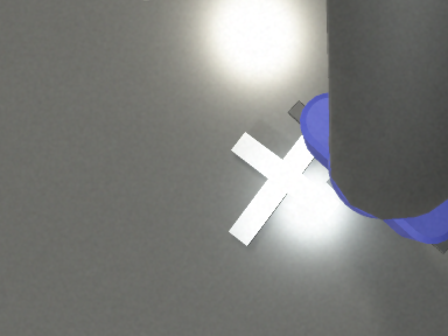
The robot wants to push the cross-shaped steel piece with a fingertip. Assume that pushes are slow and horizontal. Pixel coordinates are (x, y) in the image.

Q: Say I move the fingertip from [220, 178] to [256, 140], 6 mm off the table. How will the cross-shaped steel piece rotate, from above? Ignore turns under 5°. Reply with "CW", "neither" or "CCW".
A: CW
